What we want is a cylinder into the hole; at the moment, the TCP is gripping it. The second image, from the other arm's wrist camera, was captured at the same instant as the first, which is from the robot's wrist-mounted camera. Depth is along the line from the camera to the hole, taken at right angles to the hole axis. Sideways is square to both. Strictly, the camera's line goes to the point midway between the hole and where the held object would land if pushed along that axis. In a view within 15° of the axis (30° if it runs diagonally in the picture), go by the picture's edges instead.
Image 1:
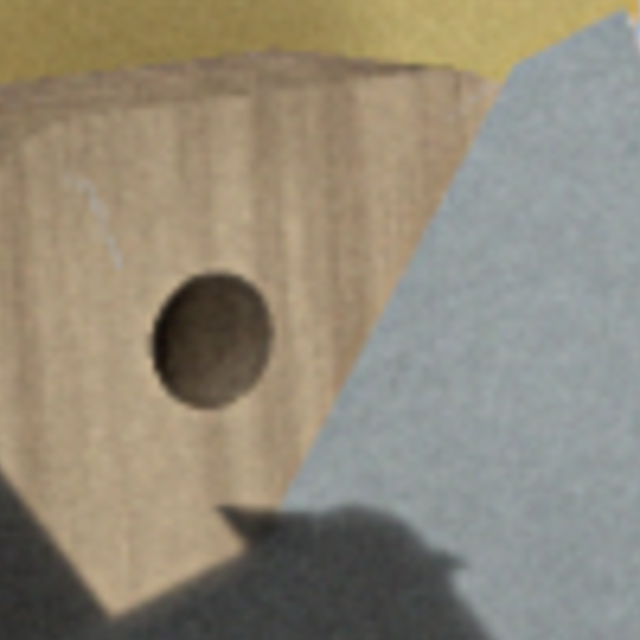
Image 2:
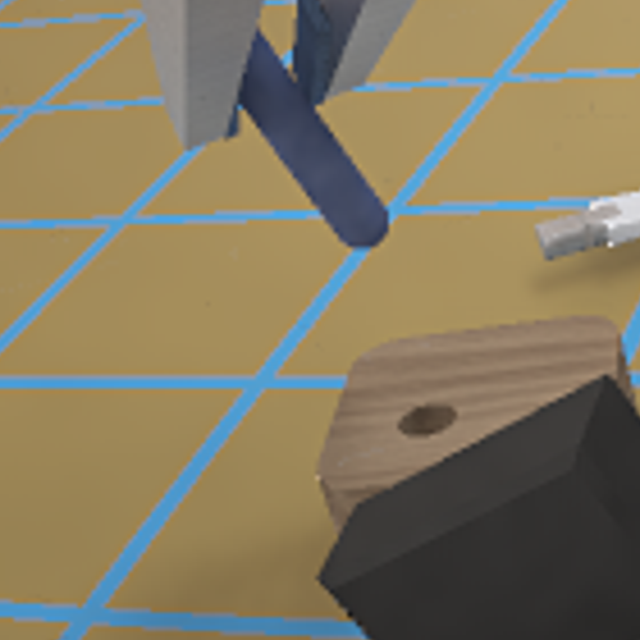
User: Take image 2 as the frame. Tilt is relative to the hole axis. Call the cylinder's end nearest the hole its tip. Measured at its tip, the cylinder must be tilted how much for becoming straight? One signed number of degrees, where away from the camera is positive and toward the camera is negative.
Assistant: -5°
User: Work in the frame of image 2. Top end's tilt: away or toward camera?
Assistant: toward
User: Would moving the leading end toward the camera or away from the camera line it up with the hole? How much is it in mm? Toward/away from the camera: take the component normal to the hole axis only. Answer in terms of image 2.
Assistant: Toward, 6.1 mm
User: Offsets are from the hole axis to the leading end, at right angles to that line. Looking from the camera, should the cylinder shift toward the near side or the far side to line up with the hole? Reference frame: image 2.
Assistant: Near side
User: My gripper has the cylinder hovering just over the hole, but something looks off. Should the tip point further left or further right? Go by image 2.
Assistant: Further left.
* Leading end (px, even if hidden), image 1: (525, 327)
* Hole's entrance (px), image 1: (212, 340)
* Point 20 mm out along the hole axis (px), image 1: (427, 395)
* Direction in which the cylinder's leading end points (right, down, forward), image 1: [-0.38, 0.31, 0.87]
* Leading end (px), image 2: (376, 241)
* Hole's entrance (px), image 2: (427, 420)
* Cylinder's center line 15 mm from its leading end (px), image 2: (300, 137)
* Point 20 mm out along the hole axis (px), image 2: (382, 257)
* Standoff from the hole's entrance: 19.2 mm
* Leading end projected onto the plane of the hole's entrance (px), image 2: (418, 394)
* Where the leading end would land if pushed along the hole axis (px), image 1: (315, 280)
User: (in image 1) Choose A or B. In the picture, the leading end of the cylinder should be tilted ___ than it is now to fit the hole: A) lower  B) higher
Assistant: B
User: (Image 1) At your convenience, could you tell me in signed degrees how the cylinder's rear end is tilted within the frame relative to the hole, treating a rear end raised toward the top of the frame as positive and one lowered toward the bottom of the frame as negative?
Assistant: +13°
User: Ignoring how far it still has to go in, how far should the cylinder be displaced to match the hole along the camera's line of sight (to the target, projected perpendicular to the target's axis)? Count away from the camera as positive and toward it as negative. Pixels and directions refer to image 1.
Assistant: -4.7 mm
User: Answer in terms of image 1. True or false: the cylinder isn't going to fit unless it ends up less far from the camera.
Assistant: True
